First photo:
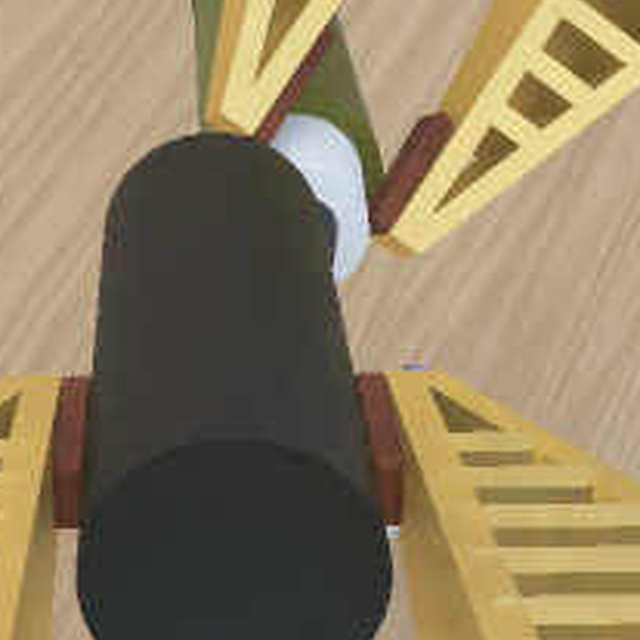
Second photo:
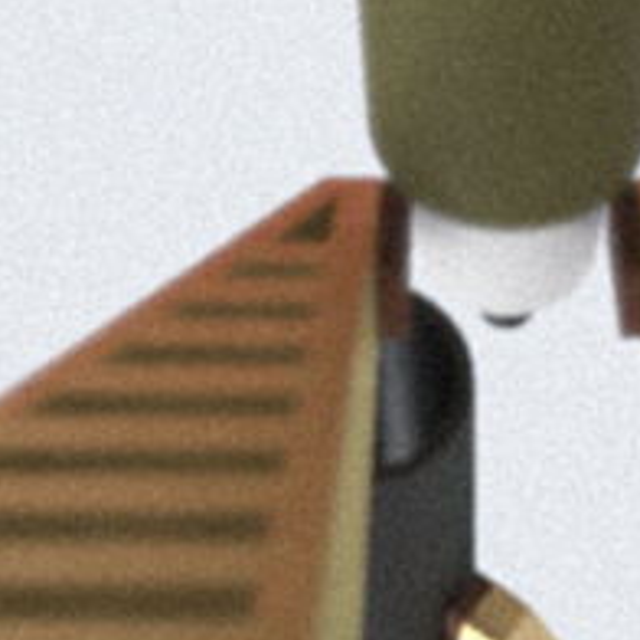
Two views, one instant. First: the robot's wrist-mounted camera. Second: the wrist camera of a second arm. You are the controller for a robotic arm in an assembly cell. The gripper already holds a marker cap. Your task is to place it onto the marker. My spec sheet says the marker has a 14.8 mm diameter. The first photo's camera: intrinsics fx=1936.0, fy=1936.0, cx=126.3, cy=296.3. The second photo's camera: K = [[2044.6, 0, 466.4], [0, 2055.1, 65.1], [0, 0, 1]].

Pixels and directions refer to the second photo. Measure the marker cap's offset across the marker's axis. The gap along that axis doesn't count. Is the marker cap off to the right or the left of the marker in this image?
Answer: The left
